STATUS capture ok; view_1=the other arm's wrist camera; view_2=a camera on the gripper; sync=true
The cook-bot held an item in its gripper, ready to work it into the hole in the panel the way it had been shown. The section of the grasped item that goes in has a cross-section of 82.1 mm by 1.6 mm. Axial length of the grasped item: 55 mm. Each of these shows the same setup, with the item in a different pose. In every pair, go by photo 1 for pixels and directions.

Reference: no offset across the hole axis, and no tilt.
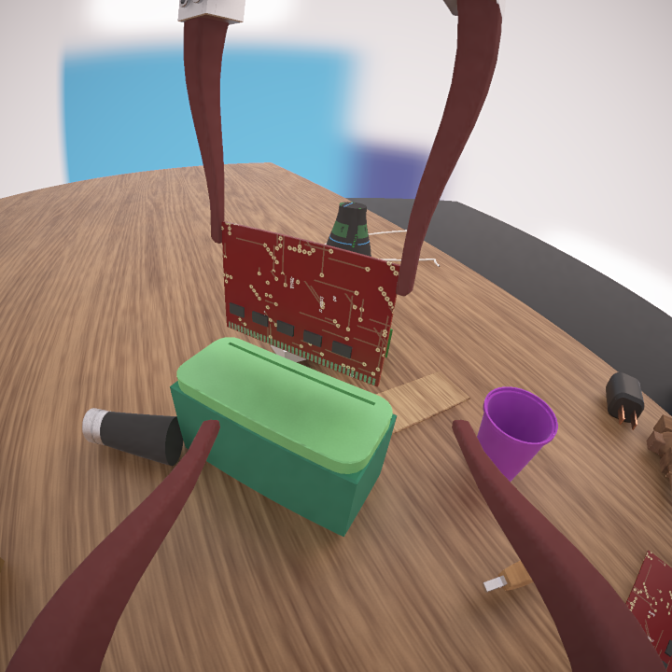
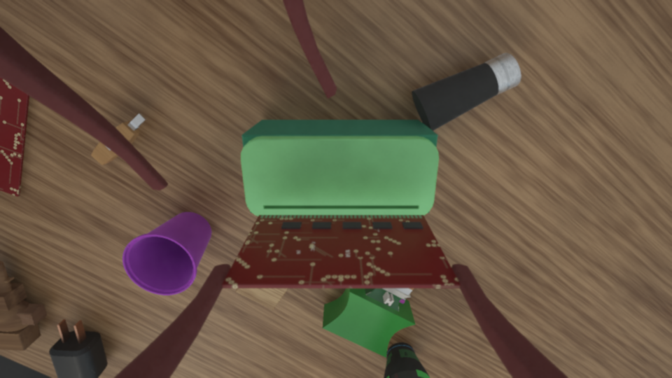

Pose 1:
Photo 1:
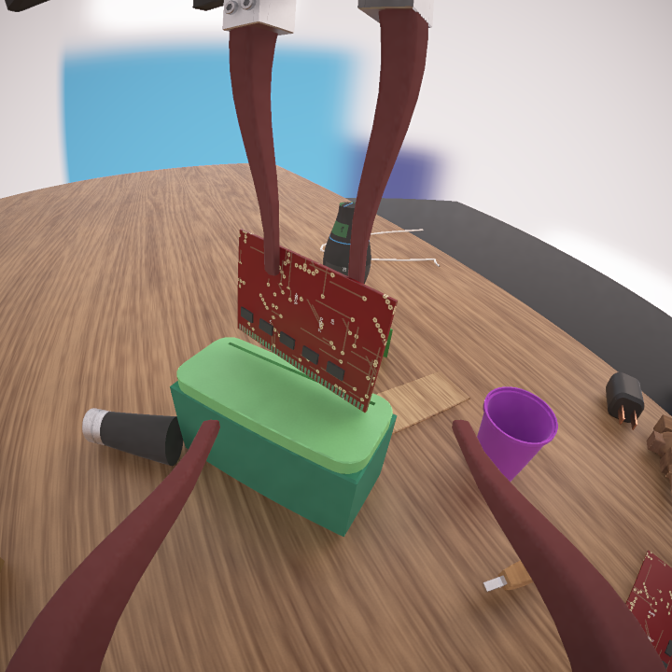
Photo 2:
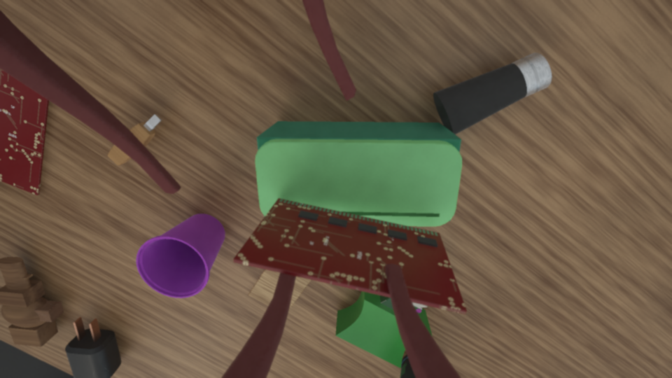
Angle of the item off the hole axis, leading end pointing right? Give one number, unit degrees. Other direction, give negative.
-3.0

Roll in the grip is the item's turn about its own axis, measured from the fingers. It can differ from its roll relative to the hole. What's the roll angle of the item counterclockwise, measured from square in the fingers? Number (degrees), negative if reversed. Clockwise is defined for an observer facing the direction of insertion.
-10.5

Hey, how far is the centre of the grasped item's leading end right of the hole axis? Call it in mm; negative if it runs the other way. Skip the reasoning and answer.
-0.1

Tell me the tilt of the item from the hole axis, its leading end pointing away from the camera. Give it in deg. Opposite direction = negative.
2.0

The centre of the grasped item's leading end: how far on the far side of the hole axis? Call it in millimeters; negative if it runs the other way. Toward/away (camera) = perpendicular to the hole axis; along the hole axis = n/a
0.1

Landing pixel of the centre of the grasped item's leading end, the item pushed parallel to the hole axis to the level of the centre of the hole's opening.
(294, 371)

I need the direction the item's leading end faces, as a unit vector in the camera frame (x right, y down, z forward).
[-0.14, 0.81, 0.57]

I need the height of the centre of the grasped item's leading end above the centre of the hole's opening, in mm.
3.2 mm

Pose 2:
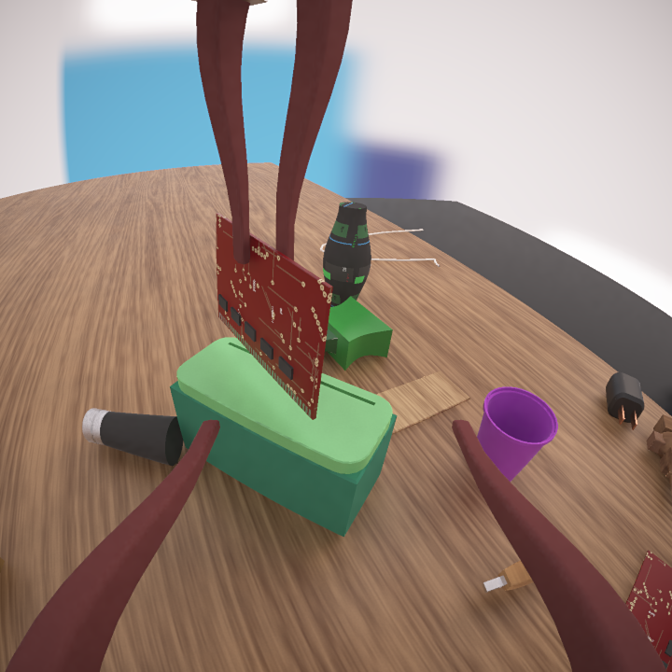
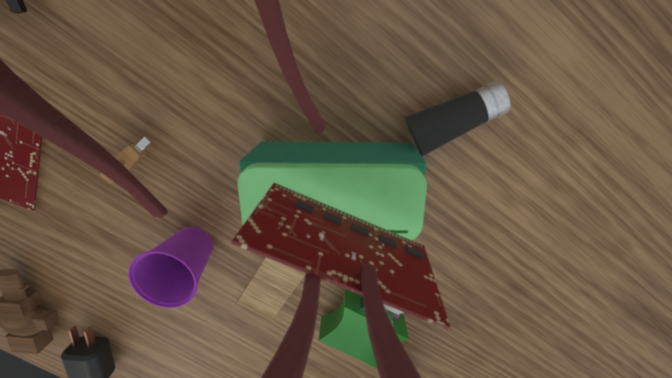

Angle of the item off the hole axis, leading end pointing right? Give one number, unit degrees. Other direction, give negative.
-1.6

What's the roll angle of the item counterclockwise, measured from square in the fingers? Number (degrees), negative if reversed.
-23.5

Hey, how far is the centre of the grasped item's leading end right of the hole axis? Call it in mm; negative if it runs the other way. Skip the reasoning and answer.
-16.6

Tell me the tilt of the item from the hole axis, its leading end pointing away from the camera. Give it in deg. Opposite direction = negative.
0.9

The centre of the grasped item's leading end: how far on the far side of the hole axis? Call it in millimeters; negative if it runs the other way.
-7.5

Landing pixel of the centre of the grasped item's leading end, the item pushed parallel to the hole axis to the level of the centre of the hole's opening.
(259, 381)

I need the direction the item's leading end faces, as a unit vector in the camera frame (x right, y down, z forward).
[-0.12, 0.82, 0.55]

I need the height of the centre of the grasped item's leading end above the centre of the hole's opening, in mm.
12.3 mm

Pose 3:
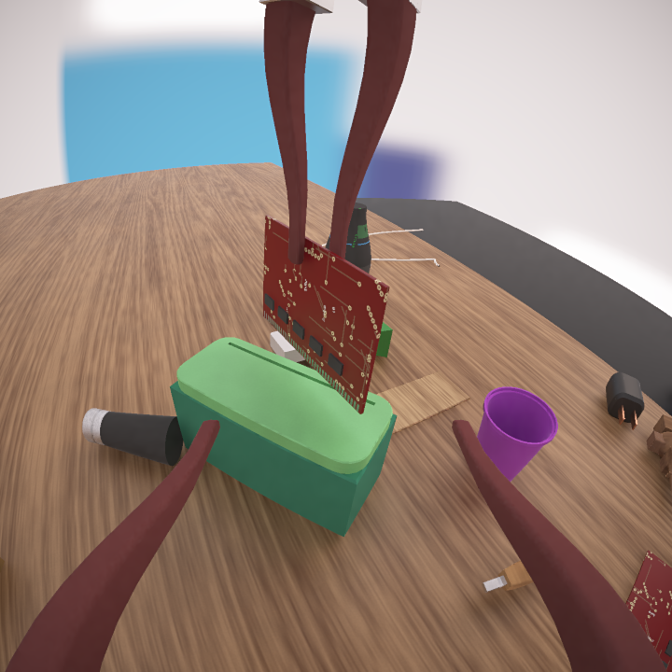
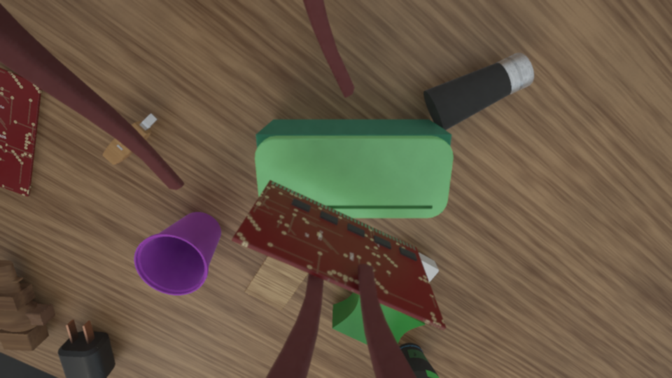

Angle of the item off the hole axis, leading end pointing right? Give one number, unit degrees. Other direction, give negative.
-0.9

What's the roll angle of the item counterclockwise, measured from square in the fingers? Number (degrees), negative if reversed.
-26.7

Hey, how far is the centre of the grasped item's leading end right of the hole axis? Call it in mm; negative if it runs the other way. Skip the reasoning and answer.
4.5

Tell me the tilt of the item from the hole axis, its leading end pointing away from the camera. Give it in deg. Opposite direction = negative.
0.3

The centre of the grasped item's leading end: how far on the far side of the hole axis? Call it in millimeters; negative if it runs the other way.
-2.4

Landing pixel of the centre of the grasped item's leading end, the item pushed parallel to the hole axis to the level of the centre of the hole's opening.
(304, 375)

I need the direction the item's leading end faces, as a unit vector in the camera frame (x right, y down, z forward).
[-0.11, 0.83, 0.55]

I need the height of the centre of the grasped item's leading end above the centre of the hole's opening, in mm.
10.2 mm

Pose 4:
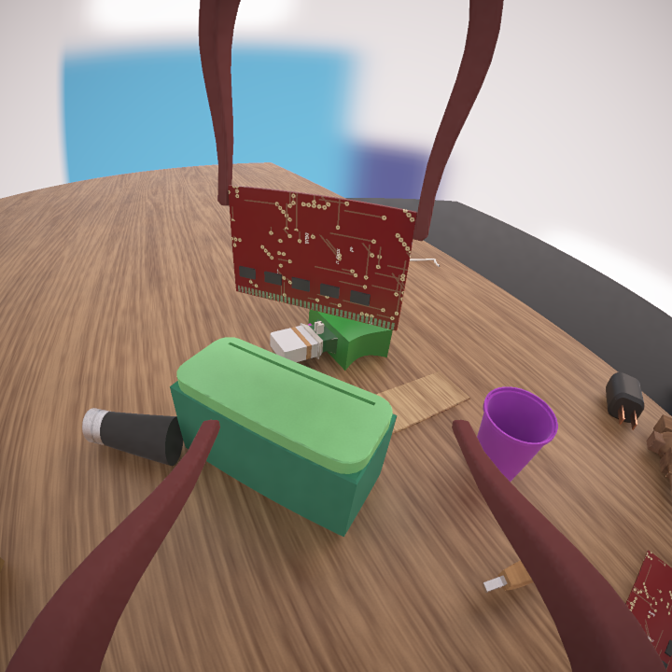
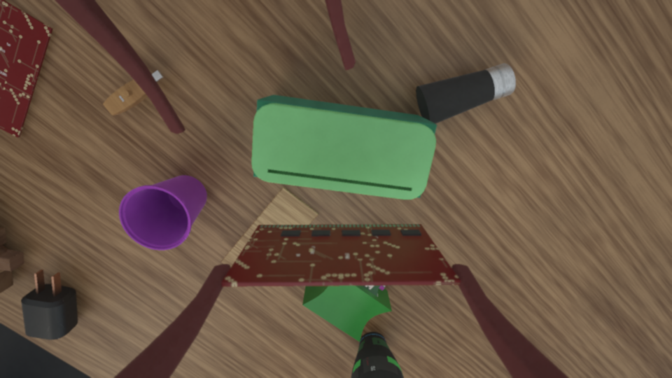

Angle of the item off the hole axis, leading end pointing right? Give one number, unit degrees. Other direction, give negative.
2.1

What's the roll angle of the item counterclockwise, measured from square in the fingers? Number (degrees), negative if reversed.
0.1

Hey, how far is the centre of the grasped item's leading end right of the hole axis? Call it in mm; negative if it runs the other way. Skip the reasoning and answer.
6.2

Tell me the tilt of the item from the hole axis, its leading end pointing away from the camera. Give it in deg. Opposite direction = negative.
4.1

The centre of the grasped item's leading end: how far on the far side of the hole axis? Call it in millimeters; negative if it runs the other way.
14.4

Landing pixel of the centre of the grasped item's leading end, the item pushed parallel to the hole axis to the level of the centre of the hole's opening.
(308, 354)

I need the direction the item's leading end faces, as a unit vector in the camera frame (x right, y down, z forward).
[-0.06, 0.79, 0.61]

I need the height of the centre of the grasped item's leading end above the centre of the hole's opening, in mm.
26.3 mm

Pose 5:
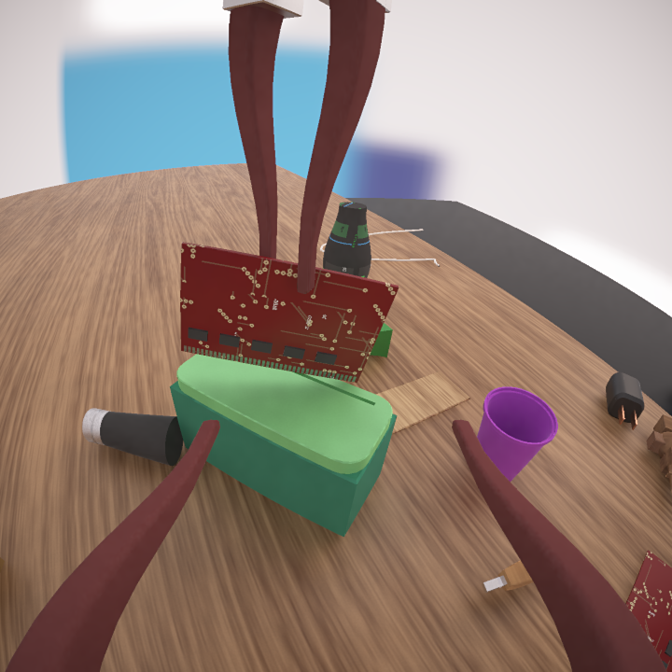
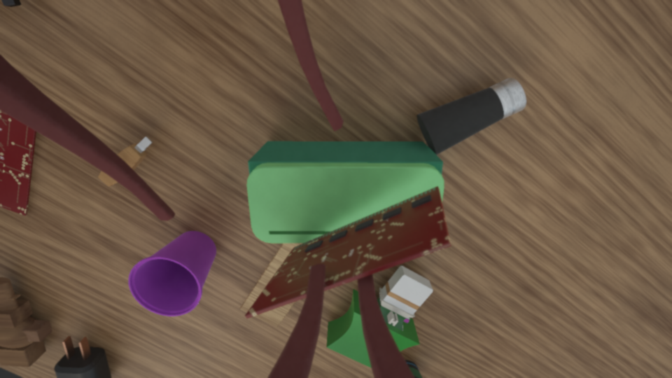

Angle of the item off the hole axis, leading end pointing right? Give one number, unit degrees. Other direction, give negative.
-8.8

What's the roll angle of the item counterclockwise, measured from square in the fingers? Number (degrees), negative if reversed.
29.3

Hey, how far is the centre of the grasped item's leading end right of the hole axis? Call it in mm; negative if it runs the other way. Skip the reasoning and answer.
-11.8

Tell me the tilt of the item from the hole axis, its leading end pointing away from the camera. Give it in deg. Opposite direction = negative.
8.3

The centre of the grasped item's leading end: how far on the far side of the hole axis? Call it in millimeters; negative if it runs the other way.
-5.3

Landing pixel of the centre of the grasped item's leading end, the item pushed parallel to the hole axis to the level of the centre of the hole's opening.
(269, 378)

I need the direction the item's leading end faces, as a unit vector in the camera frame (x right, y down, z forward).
[-0.26, 0.73, 0.63]

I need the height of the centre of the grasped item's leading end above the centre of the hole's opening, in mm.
6.9 mm
